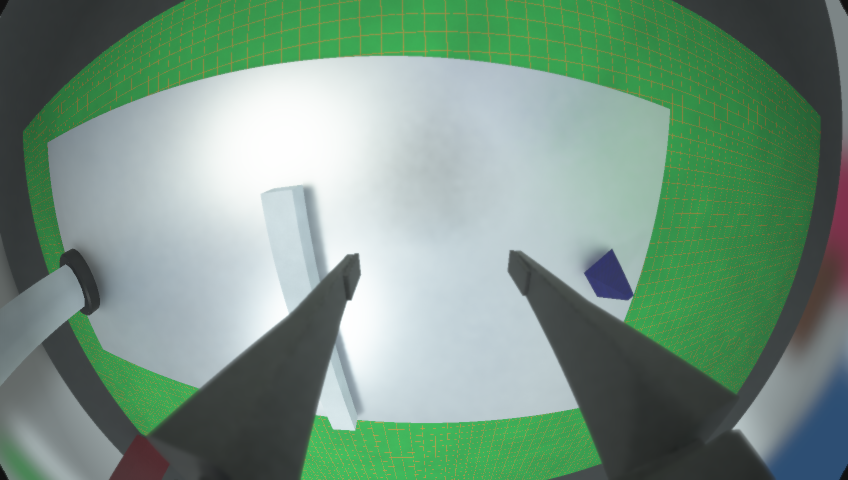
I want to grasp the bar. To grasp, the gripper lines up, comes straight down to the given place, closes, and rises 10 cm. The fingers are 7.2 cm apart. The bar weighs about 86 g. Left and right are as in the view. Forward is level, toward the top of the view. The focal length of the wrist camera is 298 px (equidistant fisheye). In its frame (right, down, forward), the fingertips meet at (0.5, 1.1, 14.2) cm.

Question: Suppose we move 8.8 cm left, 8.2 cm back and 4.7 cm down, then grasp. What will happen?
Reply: It's held firmly, and lifts cleanly.

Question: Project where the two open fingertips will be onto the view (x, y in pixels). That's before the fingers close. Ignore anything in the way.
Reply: (273, 331) and (359, 336)
